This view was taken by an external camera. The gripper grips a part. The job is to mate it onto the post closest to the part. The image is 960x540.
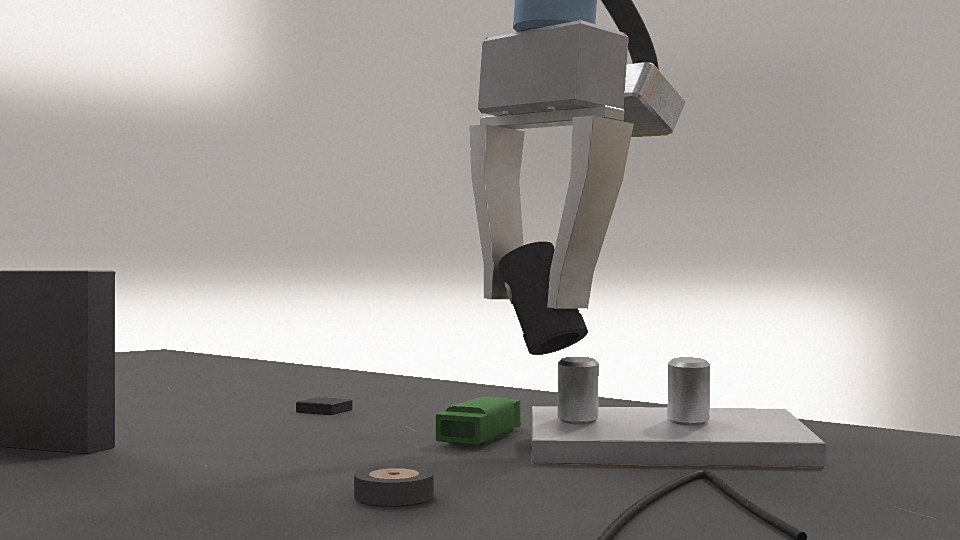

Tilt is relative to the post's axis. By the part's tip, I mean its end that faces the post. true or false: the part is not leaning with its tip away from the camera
true
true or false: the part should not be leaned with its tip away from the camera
false
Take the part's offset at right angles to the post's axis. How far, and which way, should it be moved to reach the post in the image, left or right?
9.9 mm right
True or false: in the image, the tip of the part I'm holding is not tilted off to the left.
True
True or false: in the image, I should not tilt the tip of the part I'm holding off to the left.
False
